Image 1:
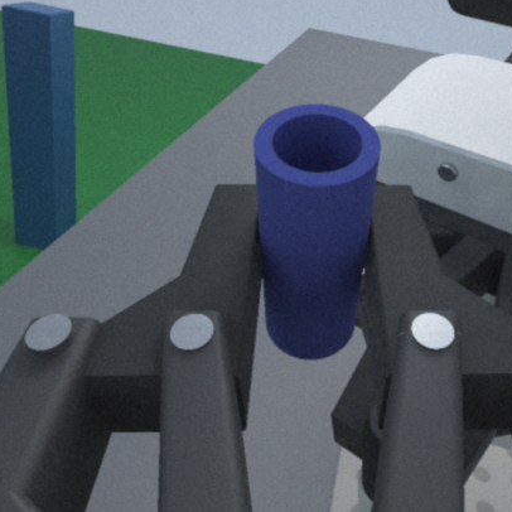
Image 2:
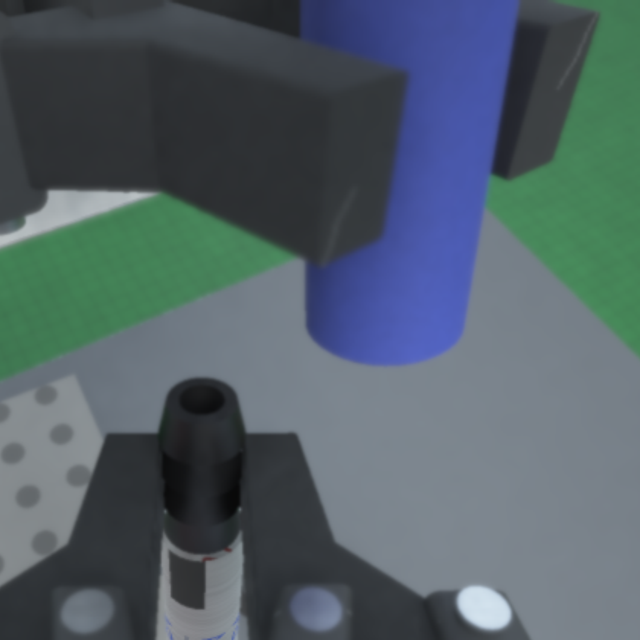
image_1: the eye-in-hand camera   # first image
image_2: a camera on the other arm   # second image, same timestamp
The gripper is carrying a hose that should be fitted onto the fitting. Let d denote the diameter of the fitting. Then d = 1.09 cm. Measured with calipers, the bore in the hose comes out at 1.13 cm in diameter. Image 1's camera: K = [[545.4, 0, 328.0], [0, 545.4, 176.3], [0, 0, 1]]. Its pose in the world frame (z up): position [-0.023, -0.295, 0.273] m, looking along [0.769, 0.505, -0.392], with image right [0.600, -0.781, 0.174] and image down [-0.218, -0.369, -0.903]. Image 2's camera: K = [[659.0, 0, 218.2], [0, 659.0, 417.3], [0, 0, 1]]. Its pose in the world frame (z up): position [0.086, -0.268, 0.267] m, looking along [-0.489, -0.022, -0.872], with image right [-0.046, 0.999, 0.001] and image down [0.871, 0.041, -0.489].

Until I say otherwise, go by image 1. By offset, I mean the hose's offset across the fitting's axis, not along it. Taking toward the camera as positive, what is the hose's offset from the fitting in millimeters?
-11.7 mm

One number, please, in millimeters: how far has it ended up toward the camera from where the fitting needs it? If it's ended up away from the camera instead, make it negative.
-11.7 mm

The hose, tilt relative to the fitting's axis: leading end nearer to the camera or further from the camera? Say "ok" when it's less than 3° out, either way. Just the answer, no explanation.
further

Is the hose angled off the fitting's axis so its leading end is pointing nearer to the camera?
no

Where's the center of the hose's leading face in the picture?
(310, 319)

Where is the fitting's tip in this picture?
(394, 420)

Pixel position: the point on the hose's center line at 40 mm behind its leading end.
(317, 144)

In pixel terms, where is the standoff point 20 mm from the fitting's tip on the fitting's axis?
(401, 351)

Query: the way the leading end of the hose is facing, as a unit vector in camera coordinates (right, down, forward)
[-0.04, 0.72, 0.69]

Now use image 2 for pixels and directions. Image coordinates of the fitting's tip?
(202, 399)

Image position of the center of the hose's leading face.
(382, 322)

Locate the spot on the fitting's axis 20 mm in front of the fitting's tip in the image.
(201, 241)

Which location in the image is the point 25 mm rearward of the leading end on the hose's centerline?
(402, 49)

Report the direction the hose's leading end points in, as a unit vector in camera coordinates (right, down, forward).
[0.10, 0.76, 0.64]

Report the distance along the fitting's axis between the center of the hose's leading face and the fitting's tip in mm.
12.0 mm

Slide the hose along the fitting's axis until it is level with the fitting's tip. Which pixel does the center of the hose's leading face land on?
(363, 410)

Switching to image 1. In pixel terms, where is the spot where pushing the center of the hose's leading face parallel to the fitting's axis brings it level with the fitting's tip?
(313, 358)
